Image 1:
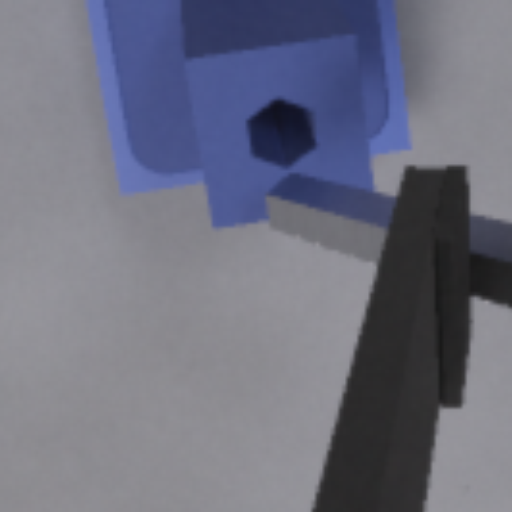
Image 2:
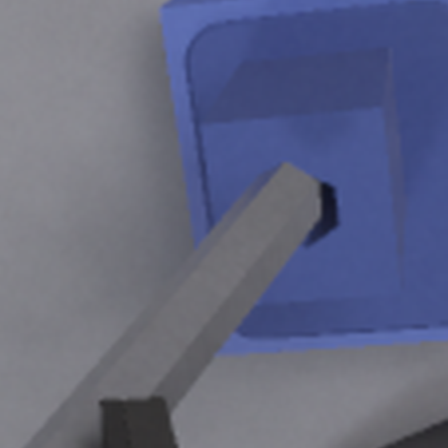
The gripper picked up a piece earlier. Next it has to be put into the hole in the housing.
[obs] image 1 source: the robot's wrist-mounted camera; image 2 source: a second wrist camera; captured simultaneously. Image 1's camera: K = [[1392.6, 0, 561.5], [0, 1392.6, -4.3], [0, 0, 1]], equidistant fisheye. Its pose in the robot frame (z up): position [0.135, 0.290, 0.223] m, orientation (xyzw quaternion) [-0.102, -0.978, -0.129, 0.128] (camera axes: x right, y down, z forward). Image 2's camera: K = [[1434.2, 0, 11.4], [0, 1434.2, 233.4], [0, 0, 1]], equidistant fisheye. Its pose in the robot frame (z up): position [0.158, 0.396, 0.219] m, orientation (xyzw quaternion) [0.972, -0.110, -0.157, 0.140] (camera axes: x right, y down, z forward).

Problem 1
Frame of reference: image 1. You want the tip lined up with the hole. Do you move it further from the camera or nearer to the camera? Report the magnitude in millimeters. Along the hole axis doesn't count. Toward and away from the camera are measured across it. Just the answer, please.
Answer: nearer, 5.3 mm

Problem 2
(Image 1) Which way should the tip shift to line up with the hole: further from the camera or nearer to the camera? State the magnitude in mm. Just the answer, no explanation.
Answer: nearer, 5.3 mm

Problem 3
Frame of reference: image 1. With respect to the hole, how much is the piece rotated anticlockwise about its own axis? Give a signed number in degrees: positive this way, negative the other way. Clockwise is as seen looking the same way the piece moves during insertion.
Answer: -3.0

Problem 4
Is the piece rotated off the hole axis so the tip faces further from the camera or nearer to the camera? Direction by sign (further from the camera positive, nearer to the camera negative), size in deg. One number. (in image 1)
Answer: 9.7

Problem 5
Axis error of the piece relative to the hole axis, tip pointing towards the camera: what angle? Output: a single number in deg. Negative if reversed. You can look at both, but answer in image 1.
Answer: -9.7

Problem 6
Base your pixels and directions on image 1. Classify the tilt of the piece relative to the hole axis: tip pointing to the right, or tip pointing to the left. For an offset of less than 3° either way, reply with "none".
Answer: left

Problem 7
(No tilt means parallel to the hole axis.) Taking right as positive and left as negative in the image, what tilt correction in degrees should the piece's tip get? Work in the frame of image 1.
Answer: 19.8°

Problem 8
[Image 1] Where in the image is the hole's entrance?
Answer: (282, 133)

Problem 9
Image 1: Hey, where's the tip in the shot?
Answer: (295, 205)

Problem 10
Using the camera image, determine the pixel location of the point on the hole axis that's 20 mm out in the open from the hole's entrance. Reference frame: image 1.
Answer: (298, 189)

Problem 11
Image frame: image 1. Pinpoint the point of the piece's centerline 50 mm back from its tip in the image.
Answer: (507, 265)

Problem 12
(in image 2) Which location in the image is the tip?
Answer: (290, 194)

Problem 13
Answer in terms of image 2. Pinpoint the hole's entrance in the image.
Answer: (302, 210)

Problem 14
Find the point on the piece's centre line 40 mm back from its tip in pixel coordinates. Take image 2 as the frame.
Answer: (121, 403)

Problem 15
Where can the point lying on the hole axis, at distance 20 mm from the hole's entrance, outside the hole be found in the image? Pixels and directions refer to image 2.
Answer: (286, 264)

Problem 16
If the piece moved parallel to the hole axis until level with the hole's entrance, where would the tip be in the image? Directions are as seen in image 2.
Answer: (299, 166)

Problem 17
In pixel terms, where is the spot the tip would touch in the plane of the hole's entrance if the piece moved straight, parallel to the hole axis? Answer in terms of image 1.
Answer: (286, 172)

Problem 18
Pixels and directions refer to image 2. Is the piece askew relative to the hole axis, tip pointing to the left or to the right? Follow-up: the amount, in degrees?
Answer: right, 12.6°

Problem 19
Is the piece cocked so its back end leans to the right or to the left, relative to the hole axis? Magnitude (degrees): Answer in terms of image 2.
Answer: left, 12.6°

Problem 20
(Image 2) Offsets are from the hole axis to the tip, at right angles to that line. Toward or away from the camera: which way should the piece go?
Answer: Away from the camera

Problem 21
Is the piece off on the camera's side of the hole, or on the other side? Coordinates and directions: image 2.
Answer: the camera's side

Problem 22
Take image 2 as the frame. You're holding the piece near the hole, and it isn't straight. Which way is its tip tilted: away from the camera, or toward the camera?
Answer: toward
